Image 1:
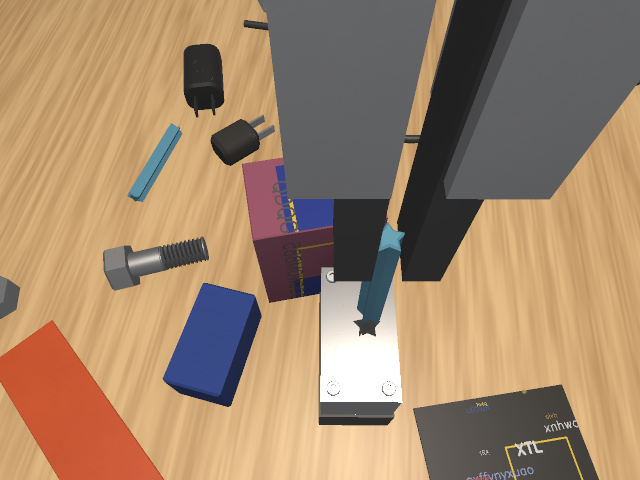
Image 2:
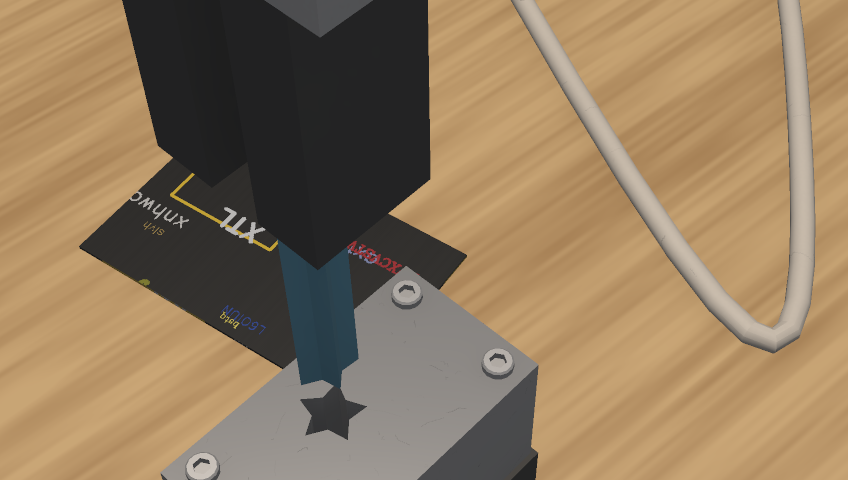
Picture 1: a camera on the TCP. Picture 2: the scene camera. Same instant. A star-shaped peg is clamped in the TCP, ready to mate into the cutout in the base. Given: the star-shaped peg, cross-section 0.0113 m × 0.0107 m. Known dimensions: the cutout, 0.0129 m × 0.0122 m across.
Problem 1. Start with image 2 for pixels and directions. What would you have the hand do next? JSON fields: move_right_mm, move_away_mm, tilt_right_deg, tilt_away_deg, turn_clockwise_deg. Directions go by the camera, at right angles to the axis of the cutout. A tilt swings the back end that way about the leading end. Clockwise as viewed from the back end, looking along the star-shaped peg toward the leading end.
{"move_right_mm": 0.0, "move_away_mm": 0.1, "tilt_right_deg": 0, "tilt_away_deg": 0, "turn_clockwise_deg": 0}
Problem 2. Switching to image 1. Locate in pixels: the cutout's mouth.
[367, 325]
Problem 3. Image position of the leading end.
[369, 313]
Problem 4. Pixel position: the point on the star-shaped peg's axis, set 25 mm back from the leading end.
[375, 290]
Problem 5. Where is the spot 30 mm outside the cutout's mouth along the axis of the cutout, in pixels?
[373, 300]
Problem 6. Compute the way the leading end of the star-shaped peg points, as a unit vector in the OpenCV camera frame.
[0.00, 0.48, 0.88]
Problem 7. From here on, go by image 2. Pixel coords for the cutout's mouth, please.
[331, 412]
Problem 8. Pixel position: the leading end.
[325, 366]
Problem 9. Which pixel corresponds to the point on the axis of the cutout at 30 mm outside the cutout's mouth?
[319, 318]
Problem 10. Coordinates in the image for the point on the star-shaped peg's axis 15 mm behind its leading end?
[319, 317]
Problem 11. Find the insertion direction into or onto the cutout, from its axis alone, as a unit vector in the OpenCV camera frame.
[0.02, 0.62, 0.78]
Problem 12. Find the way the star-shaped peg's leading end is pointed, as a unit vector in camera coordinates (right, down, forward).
[0.02, 0.62, 0.78]
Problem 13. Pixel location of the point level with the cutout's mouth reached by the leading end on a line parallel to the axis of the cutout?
[331, 412]
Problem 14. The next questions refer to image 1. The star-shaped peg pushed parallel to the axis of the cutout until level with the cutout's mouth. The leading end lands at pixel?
[366, 325]
